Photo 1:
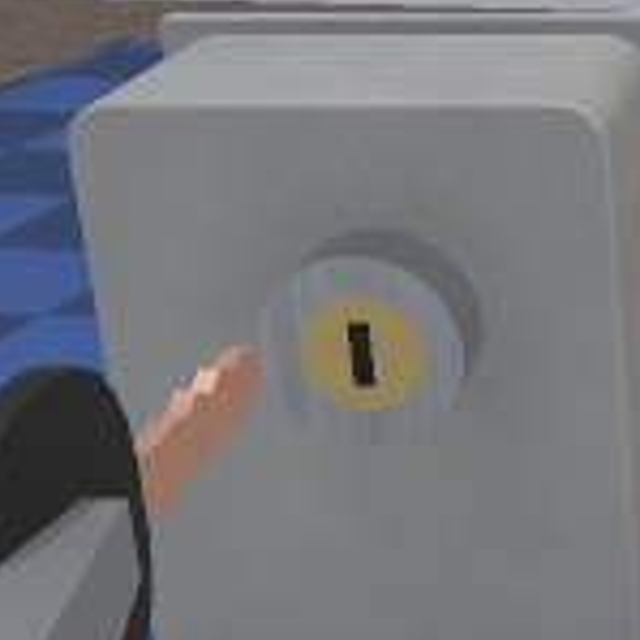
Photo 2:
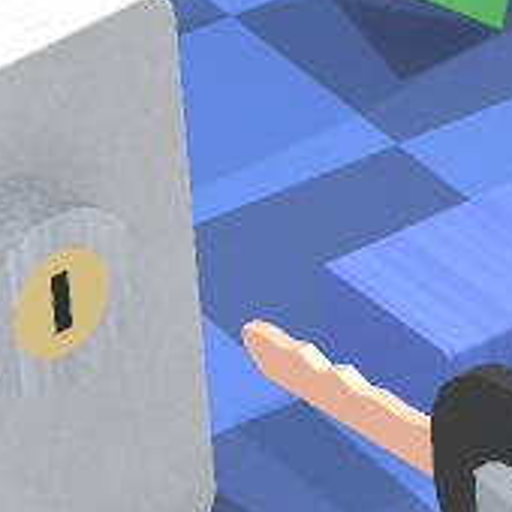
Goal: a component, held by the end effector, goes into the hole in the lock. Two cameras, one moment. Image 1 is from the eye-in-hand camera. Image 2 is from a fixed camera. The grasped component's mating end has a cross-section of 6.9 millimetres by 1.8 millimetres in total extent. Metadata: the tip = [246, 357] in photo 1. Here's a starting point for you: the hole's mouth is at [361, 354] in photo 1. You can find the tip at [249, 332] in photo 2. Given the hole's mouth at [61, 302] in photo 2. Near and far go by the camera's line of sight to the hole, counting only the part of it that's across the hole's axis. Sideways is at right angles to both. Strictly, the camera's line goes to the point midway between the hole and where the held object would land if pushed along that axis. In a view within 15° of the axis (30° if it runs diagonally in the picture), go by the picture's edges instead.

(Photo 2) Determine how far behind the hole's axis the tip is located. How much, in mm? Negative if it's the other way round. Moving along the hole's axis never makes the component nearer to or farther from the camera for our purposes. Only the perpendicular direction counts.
-9.0
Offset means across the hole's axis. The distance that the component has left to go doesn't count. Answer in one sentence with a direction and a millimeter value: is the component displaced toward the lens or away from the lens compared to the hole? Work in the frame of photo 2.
It is displaced 9.0 mm toward the lens.
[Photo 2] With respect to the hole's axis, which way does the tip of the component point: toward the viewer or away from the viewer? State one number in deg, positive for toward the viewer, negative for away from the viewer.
-0.2
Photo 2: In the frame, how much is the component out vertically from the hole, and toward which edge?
7.5 mm, toward the top edge
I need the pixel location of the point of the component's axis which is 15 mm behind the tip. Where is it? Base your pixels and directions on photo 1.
[187, 422]
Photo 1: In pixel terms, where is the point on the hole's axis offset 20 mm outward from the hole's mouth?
[306, 428]
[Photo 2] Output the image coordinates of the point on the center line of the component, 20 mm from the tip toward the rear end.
[383, 411]
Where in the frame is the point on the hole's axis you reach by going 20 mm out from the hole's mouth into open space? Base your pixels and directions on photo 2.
[183, 378]
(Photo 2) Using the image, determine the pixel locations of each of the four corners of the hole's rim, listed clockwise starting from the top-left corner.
[50, 277], [66, 268], [72, 326], [55, 335]
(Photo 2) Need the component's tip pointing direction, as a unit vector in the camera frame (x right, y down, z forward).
[-0.60, -0.39, 0.70]
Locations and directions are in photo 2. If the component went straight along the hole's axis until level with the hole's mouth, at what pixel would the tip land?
[49, 210]
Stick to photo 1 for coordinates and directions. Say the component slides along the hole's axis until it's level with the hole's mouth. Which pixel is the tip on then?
[345, 246]
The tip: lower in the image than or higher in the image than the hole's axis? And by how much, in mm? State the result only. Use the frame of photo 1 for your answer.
11.7 mm higher
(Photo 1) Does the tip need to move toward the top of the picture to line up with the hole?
No
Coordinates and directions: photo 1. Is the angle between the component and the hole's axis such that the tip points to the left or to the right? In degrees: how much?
0.1 deg left
